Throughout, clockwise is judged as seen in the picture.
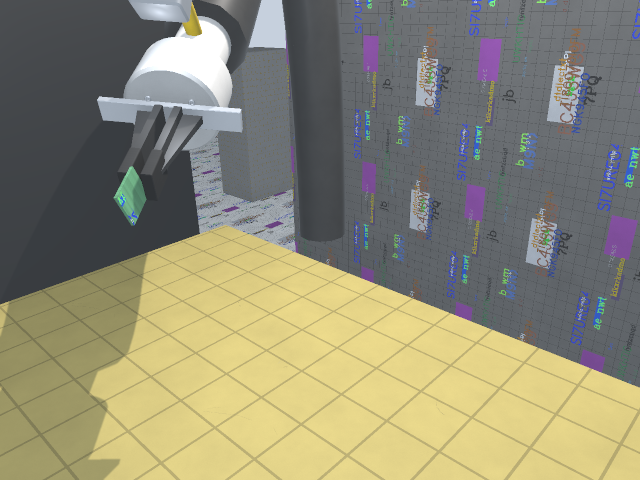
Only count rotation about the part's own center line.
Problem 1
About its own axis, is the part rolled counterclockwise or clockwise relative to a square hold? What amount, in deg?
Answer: 16° counterclockwise

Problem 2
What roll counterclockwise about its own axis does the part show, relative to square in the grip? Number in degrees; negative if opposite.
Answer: 16

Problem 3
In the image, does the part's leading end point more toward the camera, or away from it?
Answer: Toward
